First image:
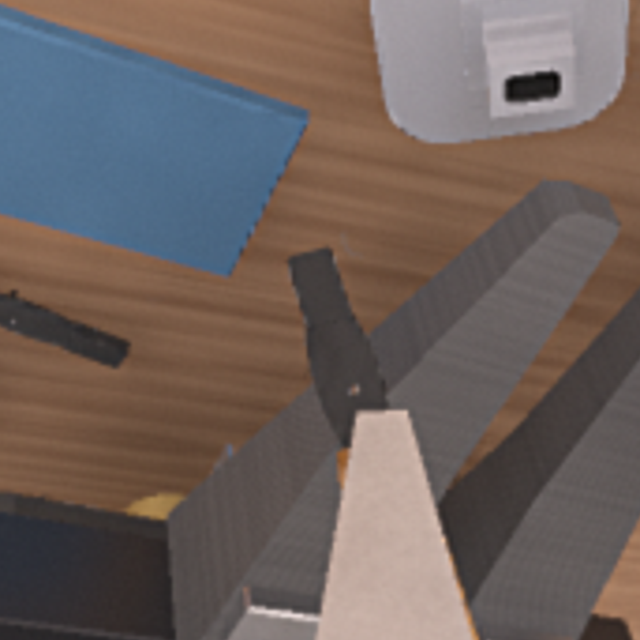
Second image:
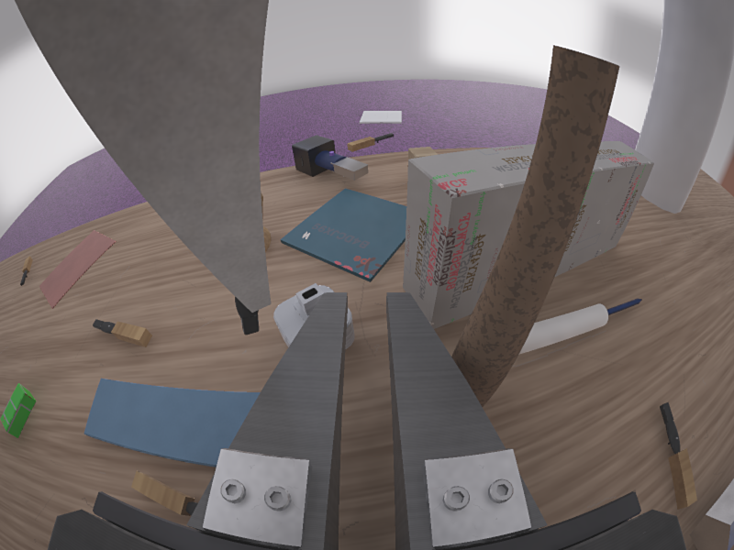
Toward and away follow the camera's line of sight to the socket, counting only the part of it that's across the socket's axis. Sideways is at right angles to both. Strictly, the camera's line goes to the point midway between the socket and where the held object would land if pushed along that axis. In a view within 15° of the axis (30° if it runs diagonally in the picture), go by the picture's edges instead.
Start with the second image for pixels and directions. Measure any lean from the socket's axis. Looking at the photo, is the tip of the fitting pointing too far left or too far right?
It's pointing too far left.
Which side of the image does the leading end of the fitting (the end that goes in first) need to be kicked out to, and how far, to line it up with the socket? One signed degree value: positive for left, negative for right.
-14.1°
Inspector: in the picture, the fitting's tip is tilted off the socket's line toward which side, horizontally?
Left
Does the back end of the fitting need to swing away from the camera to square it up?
Yes
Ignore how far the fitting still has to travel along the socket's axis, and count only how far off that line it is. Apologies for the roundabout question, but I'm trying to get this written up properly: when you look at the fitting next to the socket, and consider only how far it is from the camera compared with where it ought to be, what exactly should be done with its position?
Move it farther from the camera
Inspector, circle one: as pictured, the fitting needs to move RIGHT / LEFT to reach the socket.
Right
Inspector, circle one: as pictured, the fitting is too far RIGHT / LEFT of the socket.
Left
